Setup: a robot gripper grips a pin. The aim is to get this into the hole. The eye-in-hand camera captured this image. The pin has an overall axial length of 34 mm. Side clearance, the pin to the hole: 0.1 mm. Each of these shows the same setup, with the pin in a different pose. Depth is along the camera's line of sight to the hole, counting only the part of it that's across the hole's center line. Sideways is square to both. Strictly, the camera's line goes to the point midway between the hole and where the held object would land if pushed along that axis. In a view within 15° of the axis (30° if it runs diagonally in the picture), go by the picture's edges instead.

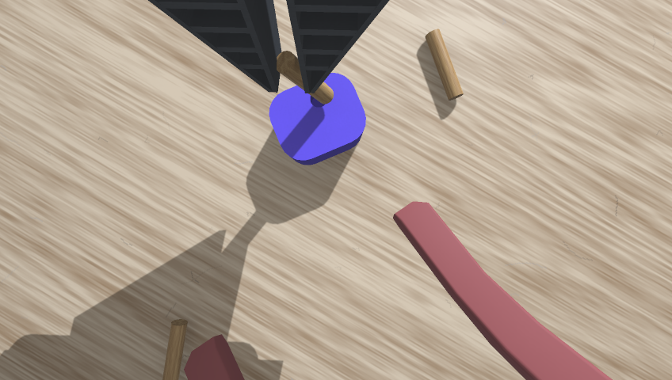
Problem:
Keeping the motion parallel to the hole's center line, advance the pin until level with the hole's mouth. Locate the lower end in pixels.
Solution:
(326, 98)

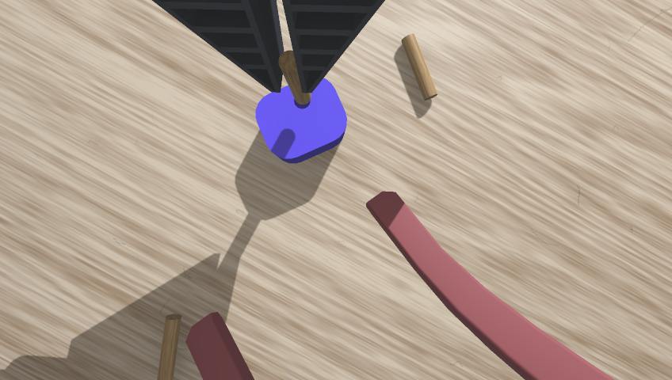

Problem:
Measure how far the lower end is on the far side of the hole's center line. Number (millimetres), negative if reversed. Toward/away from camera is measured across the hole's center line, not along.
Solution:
-1.7

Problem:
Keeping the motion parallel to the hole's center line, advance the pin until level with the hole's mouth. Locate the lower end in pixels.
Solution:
(304, 103)

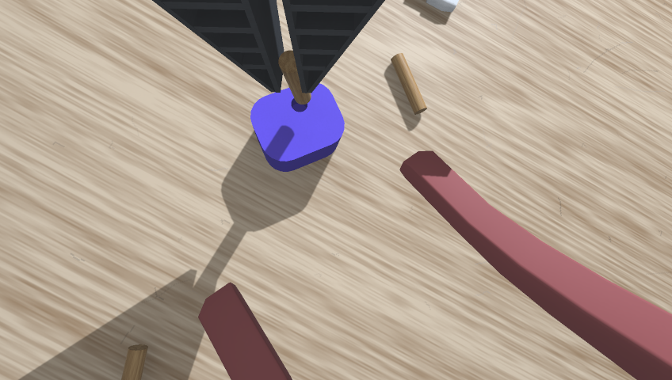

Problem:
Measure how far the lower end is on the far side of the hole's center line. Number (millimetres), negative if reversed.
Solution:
-0.5

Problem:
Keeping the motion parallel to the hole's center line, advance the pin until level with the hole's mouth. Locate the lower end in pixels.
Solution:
(302, 105)

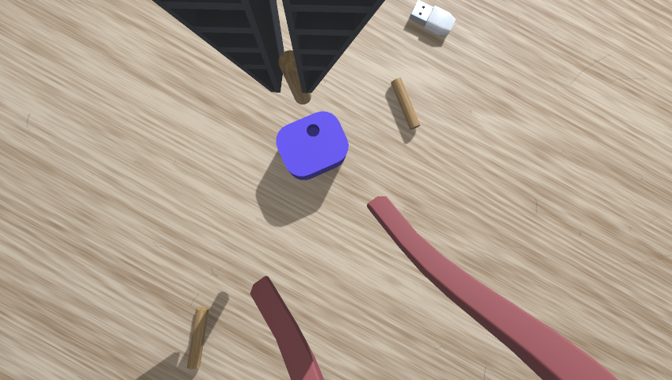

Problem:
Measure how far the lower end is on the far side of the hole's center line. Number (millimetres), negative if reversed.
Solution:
1.8

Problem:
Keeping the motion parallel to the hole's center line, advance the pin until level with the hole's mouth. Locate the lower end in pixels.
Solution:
(308, 128)

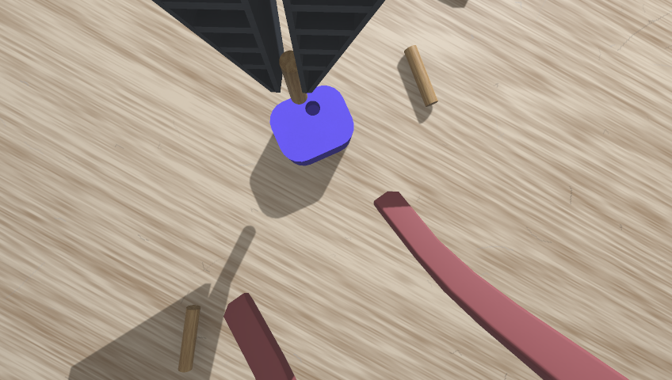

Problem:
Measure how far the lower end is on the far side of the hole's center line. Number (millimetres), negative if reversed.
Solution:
-0.2

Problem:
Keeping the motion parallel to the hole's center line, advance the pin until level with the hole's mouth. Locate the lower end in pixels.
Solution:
(303, 110)

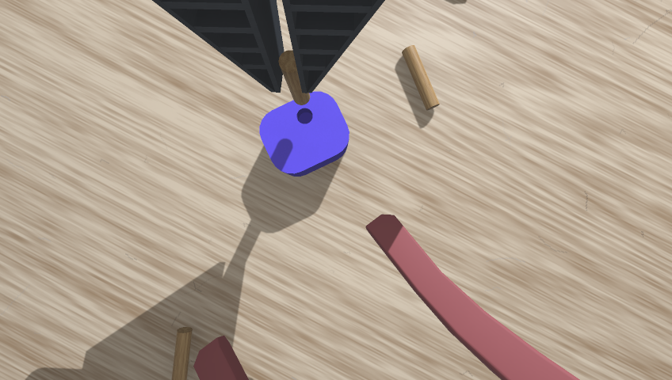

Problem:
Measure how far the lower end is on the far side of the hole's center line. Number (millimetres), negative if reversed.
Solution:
4.5

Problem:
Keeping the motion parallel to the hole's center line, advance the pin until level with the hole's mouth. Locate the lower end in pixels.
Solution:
(304, 106)

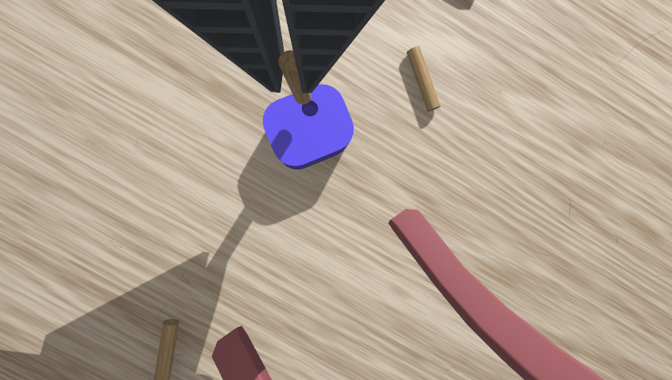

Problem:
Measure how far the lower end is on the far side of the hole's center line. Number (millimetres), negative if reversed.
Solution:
2.3

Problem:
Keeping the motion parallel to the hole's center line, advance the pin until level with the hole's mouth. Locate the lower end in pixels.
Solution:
(303, 104)

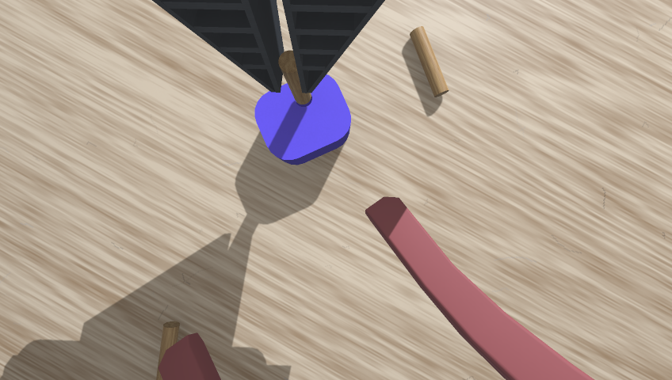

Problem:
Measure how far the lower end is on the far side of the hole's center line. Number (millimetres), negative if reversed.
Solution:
0.0

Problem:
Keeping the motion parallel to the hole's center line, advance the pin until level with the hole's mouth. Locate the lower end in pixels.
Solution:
(303, 98)
